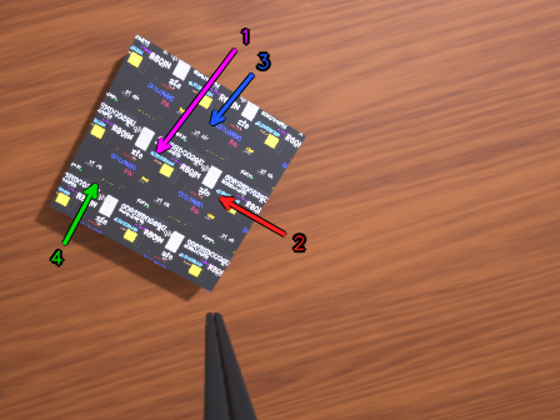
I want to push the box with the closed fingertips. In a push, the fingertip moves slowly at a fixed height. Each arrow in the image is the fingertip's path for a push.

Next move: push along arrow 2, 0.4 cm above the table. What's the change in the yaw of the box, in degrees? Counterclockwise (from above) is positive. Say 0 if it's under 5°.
0
